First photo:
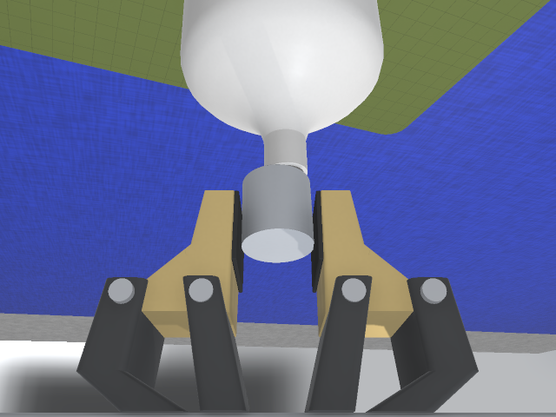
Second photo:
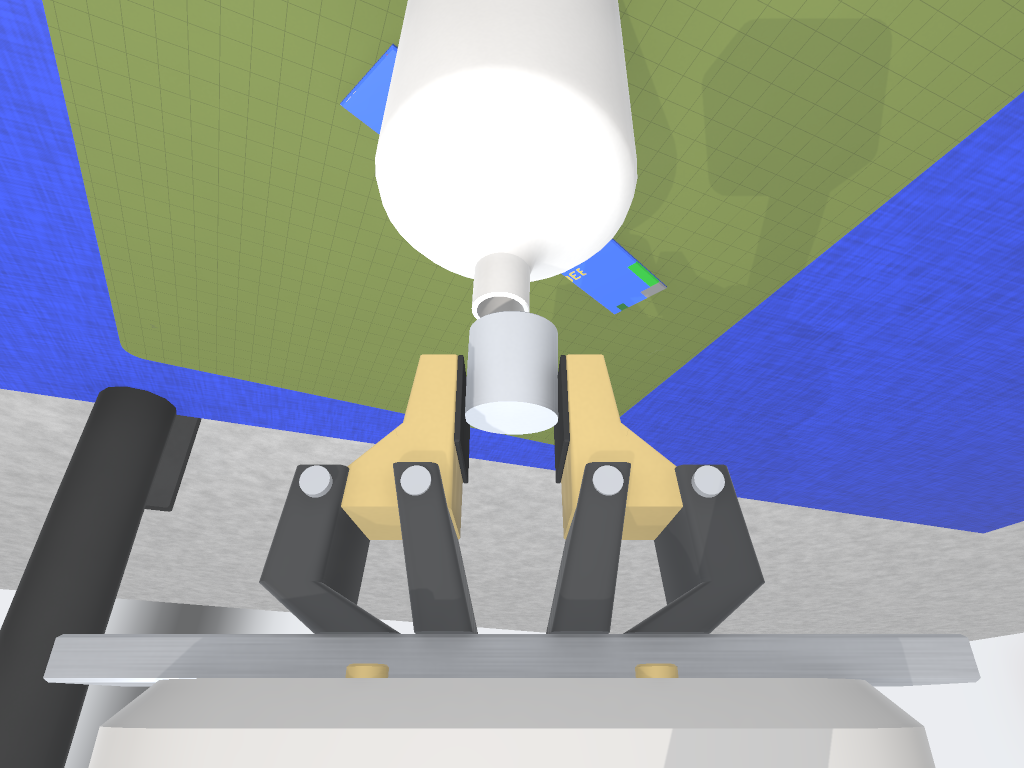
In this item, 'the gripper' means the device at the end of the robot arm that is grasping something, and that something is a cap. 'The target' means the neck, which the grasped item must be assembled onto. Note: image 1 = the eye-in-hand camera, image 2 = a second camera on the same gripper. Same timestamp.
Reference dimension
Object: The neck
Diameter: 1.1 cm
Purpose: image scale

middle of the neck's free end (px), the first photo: (286, 174)
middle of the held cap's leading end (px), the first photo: (276, 184)
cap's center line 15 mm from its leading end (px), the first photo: (277, 237)
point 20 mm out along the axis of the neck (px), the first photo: (288, 247)
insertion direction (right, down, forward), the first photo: [-0.03, -0.91, 0.41]
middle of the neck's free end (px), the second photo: (500, 311)
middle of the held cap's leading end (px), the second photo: (513, 332)
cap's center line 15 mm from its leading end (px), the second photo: (511, 406)
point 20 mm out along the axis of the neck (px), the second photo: (496, 403)
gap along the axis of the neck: 3.7 mm
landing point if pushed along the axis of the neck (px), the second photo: (514, 316)
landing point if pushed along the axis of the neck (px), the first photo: (275, 171)
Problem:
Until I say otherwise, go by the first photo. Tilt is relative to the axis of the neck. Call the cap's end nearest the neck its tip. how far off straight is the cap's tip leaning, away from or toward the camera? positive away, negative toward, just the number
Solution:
+7°
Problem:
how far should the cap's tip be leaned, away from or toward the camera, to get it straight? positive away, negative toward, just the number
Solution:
-7°
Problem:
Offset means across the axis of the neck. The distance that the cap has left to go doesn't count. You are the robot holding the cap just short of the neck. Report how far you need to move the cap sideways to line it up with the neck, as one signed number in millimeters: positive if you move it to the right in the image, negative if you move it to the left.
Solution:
+2.5 mm
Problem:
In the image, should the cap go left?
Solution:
No
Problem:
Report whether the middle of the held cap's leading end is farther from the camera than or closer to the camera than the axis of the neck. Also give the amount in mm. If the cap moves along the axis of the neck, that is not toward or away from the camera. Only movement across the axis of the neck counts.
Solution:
closer, 1.7 mm
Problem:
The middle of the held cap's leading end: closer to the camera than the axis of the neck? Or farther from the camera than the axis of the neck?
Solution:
closer
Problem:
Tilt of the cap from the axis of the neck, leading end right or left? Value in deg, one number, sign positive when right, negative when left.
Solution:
0
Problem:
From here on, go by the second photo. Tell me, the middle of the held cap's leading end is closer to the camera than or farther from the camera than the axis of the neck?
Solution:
farther
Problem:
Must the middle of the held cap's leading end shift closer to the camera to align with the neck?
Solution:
yes
